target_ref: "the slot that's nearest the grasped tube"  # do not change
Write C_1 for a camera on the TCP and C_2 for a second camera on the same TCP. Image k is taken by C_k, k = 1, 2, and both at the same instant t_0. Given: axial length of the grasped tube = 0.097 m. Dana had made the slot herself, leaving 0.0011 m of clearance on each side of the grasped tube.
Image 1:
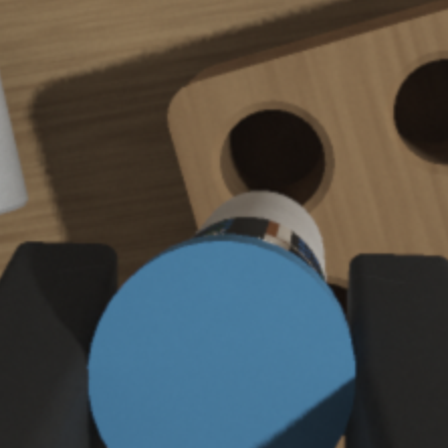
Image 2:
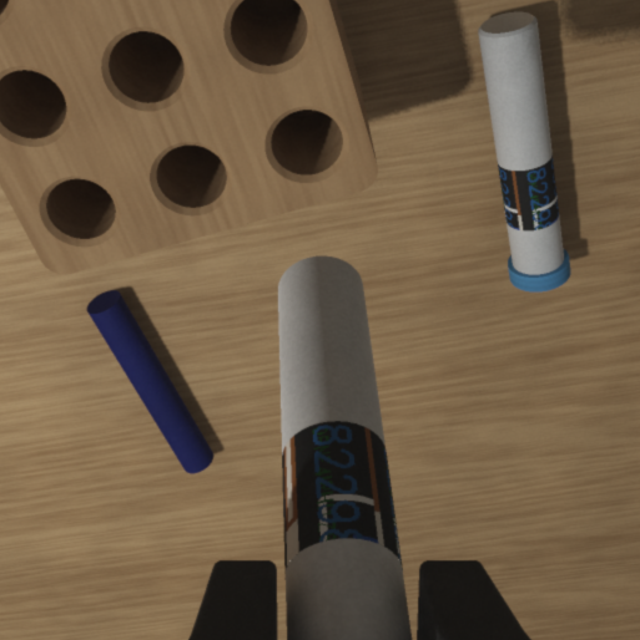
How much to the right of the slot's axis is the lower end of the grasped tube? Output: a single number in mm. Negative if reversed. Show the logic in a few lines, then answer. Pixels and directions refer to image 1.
Tip at (260, 254), slot at (272, 163)
Gap along the axis ≈ 77.4 mm
Pushed straight in, it lands at (271, 184)
Its miss has a component of 0.7 px left
Scale that way ≈ 5.23 px/mm
Offset = 0.7 / 5.23 = 0.1 mm
Answer: -0.1
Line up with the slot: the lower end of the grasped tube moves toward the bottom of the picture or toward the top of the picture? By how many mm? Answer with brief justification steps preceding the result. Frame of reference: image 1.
Tip at (260, 254), slot at (272, 163)
Gap along the axis ≈ 77.4 mm
Pushed straight in, it lands at (271, 184)
Its miss has a component of 21.0 px toward the bottom of the picture
Scale that way ≈ 5.24 px/mm
Offset = 21.0 / 5.24 = 4.0 mm
Answer: 4.0 mm up
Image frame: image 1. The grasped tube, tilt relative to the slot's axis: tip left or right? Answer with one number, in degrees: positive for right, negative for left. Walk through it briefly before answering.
Tip at (260, 254)
50 mm back along its center line: (245, 300)
If it were straight, that would be at (247, 333)
The difference has a component of 1.9 px left
At about 9.05 px/mm, that's 1.9 / 9.05 = 0.2 mm
Its tail end leans asin(0.2 / 50) = 0° that way
Answer: 0
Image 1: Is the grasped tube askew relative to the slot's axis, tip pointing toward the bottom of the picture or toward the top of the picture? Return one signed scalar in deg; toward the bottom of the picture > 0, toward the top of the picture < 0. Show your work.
Tip at (260, 254)
50 mm back along its center line: (245, 300)
If it were straight, that would be at (247, 333)
The difference has a component of 32.9 px toward the top of the picture
At about 9.06 px/mm, that's 32.9 / 9.06 = 3.6 mm
Its tail end leans asin(3.6 / 50) = 4° that way, so its tip points toward the bottom of the picture
Answer: 4
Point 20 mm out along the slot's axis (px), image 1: (270, 176)
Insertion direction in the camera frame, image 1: [0.01, -0.02, 1.00]
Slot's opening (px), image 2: (307, 145)
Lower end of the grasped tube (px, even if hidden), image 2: (320, 287)
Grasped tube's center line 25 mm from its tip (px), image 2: (326, 367)
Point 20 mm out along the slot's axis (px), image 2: (309, 178)
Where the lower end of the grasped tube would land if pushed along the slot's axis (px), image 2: (307, 132)
